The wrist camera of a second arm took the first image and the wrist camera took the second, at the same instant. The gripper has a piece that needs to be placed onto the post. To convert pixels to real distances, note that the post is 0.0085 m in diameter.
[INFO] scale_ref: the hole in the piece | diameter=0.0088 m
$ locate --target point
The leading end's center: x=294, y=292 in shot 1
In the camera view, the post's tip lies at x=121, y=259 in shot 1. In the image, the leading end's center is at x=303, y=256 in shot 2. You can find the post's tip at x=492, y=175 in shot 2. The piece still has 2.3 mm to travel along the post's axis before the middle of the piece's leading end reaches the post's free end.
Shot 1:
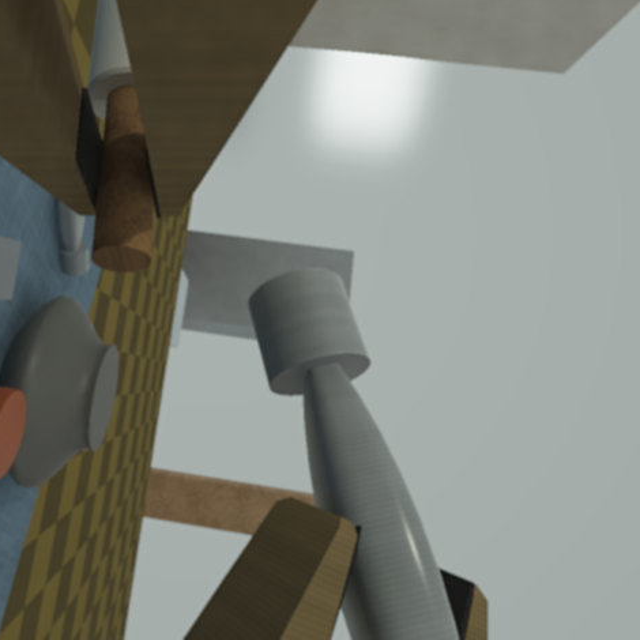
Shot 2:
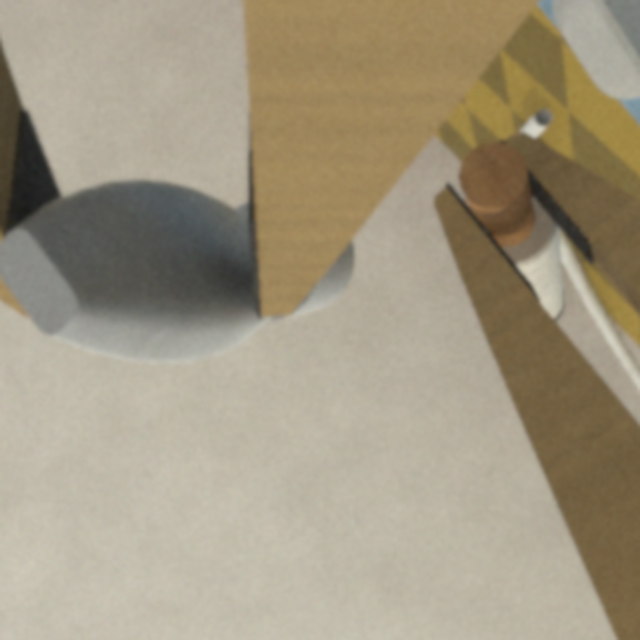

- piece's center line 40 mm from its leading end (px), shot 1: x=388, y=598
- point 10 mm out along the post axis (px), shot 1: x=116, y=326
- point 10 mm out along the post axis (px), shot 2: x=486, y=154
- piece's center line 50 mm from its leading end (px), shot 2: x=96, y=276
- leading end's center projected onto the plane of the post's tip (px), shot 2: x=307, y=259
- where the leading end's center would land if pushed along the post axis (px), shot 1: x=293, y=278

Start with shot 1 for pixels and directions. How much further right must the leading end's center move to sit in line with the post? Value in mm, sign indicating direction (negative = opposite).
-25.3

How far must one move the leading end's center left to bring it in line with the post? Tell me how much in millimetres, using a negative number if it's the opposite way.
25.3

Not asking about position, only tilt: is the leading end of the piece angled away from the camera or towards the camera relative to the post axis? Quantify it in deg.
away, 5°

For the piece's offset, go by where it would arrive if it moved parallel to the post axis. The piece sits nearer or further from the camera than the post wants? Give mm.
Further, 6.8 mm.

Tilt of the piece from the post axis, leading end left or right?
left

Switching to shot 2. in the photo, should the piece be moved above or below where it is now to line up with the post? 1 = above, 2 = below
1

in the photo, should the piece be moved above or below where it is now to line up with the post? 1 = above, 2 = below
1
